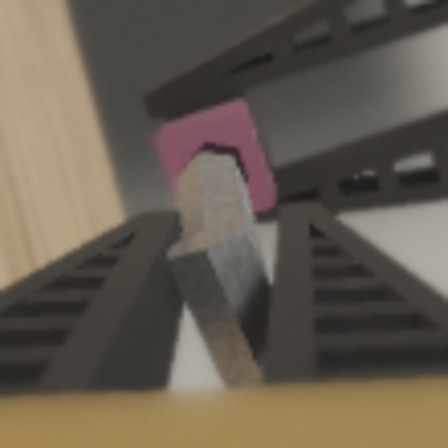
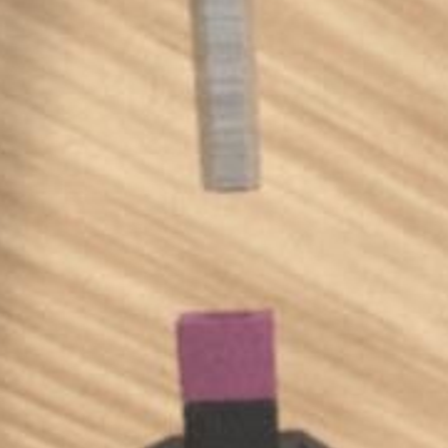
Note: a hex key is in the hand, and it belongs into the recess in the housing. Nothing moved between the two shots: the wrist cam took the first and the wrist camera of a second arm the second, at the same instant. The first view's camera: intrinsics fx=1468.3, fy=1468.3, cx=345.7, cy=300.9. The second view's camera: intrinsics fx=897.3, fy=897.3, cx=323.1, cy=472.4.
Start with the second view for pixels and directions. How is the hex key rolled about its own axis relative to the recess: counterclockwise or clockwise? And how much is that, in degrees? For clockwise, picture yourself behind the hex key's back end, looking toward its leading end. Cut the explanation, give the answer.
counterclockwise, 4°
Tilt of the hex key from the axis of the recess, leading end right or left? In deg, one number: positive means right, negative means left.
0
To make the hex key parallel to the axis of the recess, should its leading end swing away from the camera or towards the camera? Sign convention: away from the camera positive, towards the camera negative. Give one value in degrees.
-3
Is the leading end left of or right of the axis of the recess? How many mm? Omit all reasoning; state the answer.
right, 1.8 mm
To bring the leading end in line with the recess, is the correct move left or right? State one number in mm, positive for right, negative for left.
-1.8
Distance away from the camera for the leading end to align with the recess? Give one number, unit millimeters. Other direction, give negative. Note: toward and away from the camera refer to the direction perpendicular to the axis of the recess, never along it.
0.6
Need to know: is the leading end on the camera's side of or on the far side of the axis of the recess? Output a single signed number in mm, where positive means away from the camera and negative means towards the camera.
-0.6
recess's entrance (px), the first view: (216, 172)
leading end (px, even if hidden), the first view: (211, 182)
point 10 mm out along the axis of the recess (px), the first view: (214, 187)
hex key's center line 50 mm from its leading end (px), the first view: (223, 279)
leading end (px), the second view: (231, 191)
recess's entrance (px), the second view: (226, 315)
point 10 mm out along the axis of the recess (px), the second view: (221, 244)
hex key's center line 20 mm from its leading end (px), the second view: (223, 30)
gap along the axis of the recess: 17.1 mm
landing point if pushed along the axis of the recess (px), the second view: (239, 315)
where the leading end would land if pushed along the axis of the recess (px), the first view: (215, 158)
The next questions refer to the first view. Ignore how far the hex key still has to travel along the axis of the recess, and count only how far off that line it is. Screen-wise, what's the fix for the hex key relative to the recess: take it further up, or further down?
Take it further down on the screen.
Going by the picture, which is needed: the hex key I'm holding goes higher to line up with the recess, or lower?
lower
